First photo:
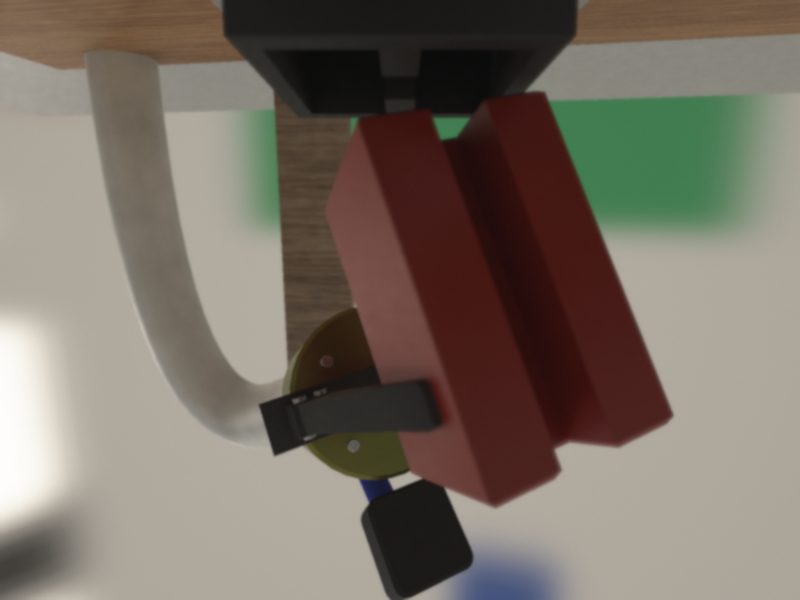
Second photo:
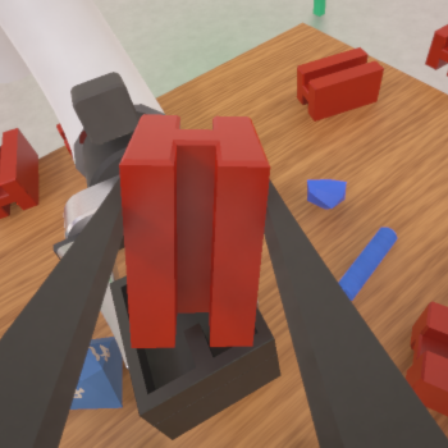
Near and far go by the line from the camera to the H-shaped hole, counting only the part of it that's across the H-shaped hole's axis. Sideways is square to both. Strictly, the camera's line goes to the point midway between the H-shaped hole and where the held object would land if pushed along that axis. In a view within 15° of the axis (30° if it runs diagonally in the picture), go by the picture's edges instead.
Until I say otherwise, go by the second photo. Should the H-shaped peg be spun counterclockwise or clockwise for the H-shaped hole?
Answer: Counterclockwise
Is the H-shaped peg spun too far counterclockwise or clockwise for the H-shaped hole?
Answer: Clockwise
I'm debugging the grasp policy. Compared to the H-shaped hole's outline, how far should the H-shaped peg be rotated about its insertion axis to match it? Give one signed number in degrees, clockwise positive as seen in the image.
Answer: -20.0°
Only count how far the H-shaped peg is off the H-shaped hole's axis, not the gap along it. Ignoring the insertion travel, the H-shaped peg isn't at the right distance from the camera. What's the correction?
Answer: Move it farther from the camera.
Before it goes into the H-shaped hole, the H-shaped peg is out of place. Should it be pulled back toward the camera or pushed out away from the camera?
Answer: Pushed out
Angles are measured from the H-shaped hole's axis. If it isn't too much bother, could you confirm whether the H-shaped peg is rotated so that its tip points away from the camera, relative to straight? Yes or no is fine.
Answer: No
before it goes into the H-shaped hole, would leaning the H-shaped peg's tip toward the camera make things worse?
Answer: yes
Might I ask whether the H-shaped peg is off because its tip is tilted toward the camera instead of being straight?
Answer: Yes
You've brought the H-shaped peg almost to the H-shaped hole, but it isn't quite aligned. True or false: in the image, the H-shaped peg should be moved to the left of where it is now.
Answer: True
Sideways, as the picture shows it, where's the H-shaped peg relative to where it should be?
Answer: Too far right
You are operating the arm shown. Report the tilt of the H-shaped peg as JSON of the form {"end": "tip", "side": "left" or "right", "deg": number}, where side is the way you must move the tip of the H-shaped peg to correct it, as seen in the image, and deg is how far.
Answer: {"end": "tip", "side": "right", "deg": 20.1}
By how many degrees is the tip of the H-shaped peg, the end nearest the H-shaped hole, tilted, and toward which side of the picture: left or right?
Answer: 20.1° to the left
